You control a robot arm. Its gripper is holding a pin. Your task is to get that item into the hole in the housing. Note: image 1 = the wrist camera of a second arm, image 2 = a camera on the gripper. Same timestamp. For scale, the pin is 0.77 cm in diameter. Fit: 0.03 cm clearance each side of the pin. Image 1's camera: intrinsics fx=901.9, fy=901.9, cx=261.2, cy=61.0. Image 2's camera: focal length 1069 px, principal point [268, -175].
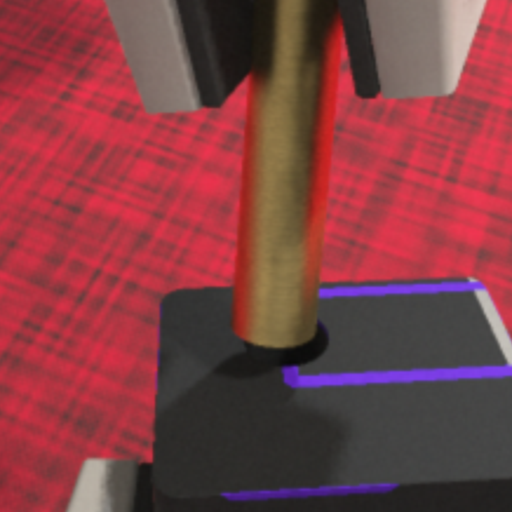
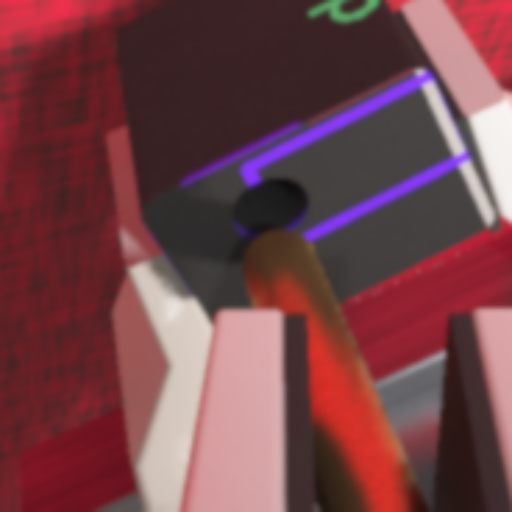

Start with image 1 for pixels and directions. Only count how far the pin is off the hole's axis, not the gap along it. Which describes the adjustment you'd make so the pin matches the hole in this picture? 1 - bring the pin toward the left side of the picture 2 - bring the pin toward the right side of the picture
2
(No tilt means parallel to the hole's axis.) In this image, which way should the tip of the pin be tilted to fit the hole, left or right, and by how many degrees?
Right, 4 degrees
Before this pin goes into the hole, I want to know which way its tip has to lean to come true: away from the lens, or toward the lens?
Away from the lens
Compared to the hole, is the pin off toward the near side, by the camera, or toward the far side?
Toward the near side, 3.4 mm.
